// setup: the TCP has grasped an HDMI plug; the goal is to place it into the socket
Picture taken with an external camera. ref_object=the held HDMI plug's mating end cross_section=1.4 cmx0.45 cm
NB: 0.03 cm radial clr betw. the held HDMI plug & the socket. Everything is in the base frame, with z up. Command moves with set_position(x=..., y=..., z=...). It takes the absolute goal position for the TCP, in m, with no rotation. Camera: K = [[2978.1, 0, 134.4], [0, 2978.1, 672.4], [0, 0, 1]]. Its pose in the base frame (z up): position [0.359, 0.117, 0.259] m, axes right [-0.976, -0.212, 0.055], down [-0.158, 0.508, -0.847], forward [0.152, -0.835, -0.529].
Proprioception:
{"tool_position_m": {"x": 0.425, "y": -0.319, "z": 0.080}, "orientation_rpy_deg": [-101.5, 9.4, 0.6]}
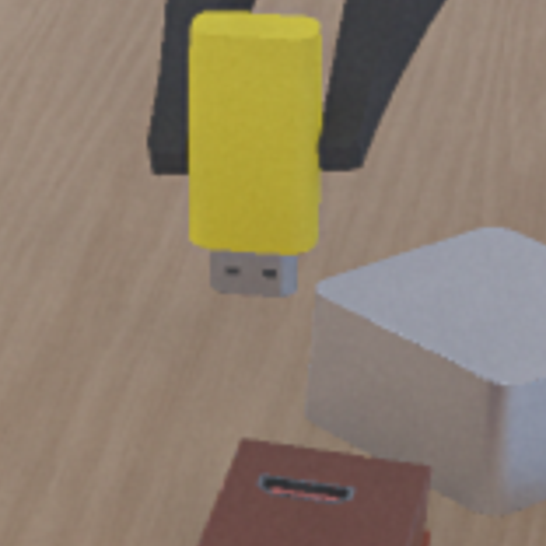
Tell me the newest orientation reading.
[-101.5, 9.4, 0.6]

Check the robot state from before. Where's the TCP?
{"x": 0.425, "y": -0.319, "z": 0.080}

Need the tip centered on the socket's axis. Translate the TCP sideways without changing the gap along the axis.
set_position(x=0.413, y=-0.319, z=0.080)

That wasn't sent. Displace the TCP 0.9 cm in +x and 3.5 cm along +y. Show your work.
Now at {"x": 0.425, "y": -0.319, "z": 0.080}
Move by {"x": 0.009, "y": 0.035, "z": 0.000}
x: 0.425 + 0.009 = 0.434
y: -0.319 + 0.035 = -0.284
z: 0.080 + 0.000 = 0.080
Final answer: set_position(x=0.434, y=-0.284, z=0.080)
